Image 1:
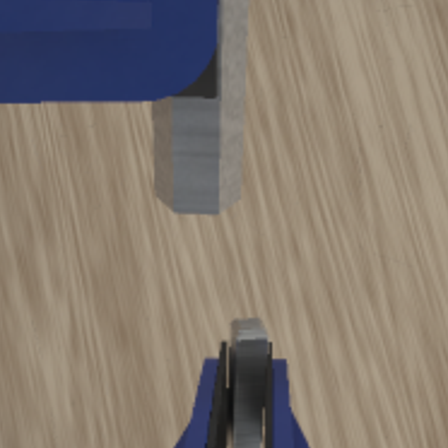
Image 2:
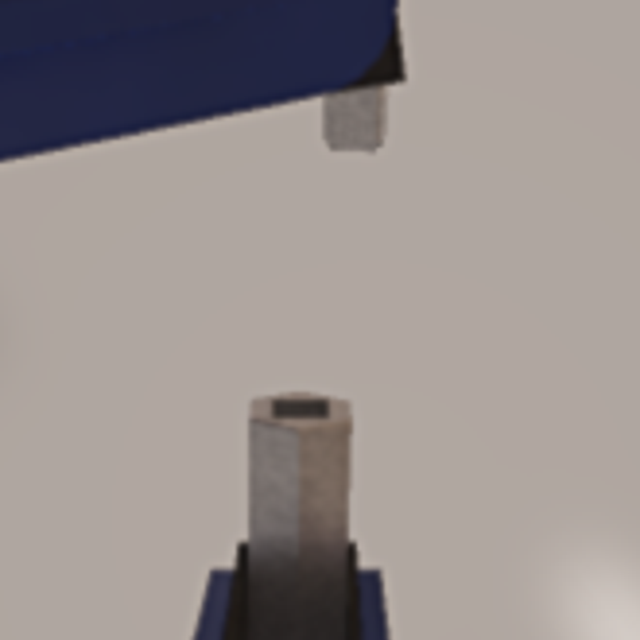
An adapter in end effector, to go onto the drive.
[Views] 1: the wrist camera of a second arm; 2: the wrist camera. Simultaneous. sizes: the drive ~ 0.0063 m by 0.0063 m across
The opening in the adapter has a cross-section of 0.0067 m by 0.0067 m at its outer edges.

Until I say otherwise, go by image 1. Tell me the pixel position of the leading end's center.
[198, 198]
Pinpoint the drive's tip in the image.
[249, 323]
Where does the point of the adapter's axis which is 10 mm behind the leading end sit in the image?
[198, 137]
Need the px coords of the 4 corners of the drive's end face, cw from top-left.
[233, 317], [260, 315], [266, 330], [238, 332]
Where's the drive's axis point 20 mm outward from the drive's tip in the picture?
[254, 226]
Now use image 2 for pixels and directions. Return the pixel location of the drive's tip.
[355, 149]
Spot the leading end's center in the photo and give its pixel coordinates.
[300, 408]
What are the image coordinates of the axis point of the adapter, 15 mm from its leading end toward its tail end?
[299, 527]
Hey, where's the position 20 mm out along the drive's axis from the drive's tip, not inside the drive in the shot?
[353, 324]
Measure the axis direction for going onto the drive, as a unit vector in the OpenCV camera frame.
[0.02, -0.91, -0.42]
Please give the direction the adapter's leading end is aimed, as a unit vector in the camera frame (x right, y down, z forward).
[0.04, -0.90, -0.42]
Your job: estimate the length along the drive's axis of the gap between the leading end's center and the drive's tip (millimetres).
27
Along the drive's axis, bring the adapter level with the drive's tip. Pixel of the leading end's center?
[298, 160]
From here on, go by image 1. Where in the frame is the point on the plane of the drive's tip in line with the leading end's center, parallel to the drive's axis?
[198, 341]
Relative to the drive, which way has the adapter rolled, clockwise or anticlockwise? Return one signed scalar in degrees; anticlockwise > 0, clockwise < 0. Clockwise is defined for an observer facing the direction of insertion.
-11
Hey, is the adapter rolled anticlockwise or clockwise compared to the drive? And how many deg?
11° clockwise
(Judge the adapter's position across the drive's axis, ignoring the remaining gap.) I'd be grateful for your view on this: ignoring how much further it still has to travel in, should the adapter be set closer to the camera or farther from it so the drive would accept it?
farther
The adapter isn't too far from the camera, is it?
No, it isn't.
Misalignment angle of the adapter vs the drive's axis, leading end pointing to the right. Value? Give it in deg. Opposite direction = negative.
0
